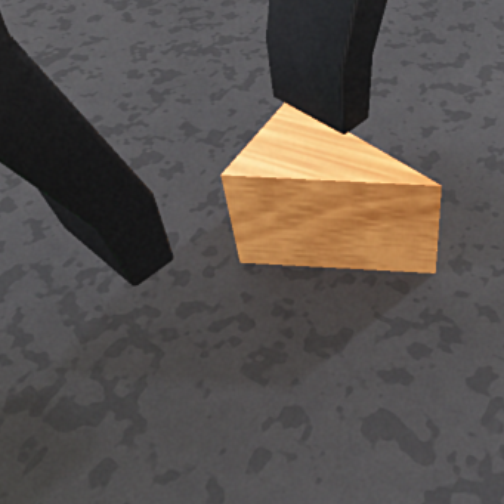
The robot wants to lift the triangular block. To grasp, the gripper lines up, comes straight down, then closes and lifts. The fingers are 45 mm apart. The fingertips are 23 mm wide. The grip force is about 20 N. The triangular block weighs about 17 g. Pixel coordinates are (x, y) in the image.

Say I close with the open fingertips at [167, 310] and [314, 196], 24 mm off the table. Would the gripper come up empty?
Yes.
